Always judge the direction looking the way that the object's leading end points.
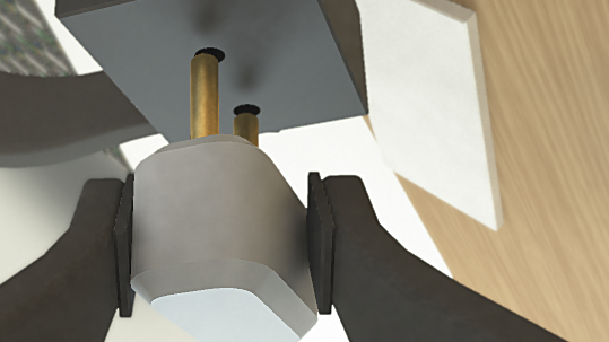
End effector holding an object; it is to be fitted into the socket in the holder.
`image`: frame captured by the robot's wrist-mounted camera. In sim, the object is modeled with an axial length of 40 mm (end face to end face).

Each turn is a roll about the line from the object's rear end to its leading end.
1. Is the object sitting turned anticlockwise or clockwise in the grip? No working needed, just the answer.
Anticlockwise
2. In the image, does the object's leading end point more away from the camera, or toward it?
Away
